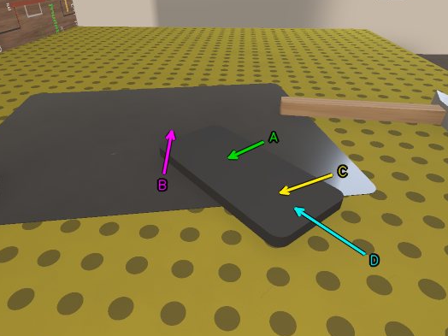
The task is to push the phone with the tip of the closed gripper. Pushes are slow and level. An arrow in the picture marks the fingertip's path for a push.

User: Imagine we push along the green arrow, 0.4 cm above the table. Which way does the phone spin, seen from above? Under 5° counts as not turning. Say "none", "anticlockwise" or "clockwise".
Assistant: anticlockwise
